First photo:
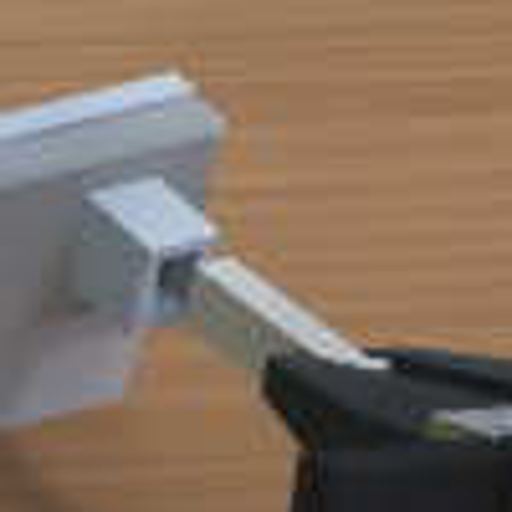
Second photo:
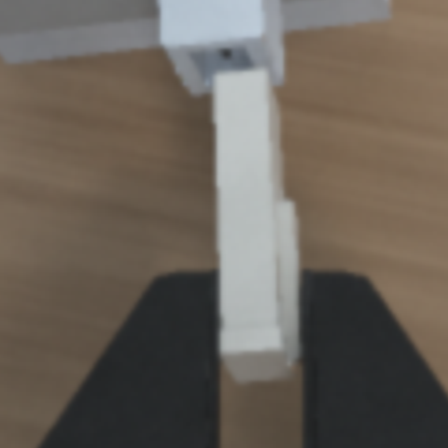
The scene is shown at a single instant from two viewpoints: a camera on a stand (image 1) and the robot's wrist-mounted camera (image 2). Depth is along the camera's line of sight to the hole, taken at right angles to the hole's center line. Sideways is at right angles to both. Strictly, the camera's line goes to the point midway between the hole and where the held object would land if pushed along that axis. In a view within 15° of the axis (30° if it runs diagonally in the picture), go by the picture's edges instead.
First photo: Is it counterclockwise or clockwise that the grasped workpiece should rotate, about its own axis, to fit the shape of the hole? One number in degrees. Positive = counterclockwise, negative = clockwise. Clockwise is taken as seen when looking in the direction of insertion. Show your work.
Across its leading end, its midline runs from (199, 318) to (210, 259)
Matched to the hole, that would run from (200, 318) to (210, 259)
So it's rolled about 1° clockwise
Final answer: 1

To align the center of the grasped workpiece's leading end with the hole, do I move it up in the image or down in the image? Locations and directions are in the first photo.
down

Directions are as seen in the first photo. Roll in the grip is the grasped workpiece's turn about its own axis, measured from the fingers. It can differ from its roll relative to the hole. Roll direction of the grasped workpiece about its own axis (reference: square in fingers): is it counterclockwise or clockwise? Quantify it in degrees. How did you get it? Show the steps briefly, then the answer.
Across its leading end, its midline runs from (199, 318) to (210, 259)
Square in the fingers, that would run from (195, 319) to (215, 258)
So it's rolled about 9° counterclockwise
Final answer: counterclockwise, 9°

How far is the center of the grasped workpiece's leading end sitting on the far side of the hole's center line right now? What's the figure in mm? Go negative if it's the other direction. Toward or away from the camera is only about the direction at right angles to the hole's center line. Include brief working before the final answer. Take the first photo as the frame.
The first photo: leading end at (205, 289), hole at (173, 285)
The second photo: leading end at (247, 88), hole at (225, 67)
Let g be the gap along the axis, d the offset away from the first photo's camera, and s the offset downward in the first photo
s ≈ -2.0 mm
In the first photo it looks 2.9 mm out along the axis: 0.8 g + 0.6 d = 2.9
In the second photo it looks 2.0 mm across the axis (right is positive): 0.84 d - 0.54 s = 2.0
Solving: g = 2.8 mm, d = 1.1 mm
Final answer: 1.1
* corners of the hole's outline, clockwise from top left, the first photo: (161, 260), (200, 249), (186, 309), (147, 320)
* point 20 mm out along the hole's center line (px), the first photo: (282, 379)
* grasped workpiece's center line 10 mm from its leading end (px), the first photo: (260, 330)
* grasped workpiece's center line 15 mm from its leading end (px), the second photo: (252, 232)
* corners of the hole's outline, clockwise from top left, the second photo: (187, 52), (244, 46), (260, 80), (206, 86)
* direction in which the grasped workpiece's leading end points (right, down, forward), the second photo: [-0.04, -0.91, 0.42]
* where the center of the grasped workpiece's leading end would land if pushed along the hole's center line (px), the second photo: (245, 61)
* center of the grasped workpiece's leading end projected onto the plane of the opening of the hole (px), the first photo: (190, 276)
